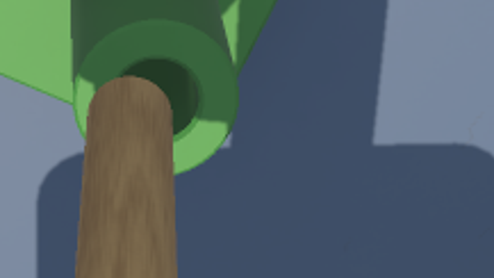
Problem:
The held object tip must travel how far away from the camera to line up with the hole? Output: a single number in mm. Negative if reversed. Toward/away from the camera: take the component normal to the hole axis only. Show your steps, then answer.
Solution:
Tip at (129, 116), hole at (156, 101)
Gap along the axis ≈ 6.7 mm
Pushed straight in, it lands at (127, 93)
Its miss has a component of 12.0 px toward the camera
Scale that way ≈ 9.02 px/mm
Offset = 12.0 / 9.02 = 1.3 mm
Final answer: +1.3
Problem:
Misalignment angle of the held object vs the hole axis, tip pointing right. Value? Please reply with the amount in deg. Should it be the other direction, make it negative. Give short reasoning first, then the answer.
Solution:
Tip at (129, 116)
30 mm back along its center line: (126, 243)
If it were straight, that would be at (142, 244)
The difference has a component of 15.0 px left
At about 11.44 px/mm, that's 15.0 / 11.44 = 1.3 mm
Its back end leans asin(1.3 / 30) = 2° that way, so its tip points right
Final answer: +2
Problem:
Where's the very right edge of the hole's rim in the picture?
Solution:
(198, 96)
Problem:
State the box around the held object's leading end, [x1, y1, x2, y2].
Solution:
[87, 76, 171, 156]
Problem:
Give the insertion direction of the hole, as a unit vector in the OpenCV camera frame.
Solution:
[-0.03, -0.51, 0.86]
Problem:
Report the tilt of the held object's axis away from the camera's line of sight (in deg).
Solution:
21 degrees
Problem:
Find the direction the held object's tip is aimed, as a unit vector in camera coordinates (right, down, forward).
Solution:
[0.01, -0.51, 0.86]
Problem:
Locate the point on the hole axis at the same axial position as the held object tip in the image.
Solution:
(159, 125)
